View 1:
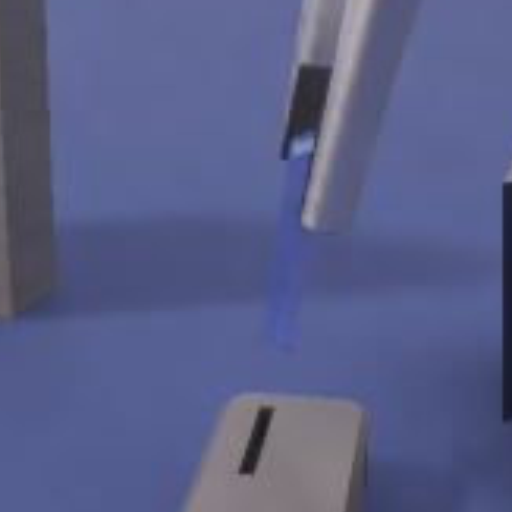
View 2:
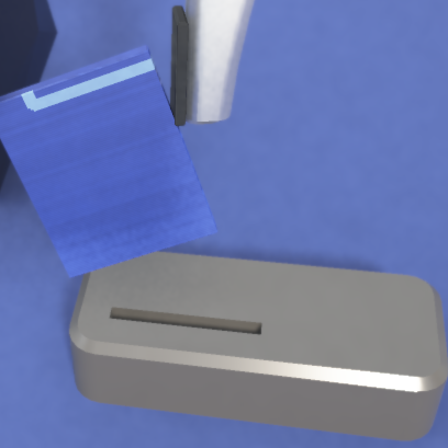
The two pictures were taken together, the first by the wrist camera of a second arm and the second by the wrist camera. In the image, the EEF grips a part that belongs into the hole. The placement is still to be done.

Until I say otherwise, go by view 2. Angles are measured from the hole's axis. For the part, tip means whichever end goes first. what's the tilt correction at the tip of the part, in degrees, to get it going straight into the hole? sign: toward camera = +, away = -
-8°

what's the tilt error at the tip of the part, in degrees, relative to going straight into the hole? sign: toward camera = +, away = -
+8°

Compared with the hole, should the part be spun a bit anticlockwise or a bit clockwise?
clockwise

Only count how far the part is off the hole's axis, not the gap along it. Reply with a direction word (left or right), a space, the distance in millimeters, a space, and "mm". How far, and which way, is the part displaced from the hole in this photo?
left 6.5 mm

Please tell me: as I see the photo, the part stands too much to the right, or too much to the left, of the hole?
Too much to the left

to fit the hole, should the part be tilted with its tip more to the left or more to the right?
left

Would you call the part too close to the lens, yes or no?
No

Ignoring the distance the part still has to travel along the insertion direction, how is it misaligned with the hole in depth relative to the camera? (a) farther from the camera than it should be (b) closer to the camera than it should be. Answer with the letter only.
a
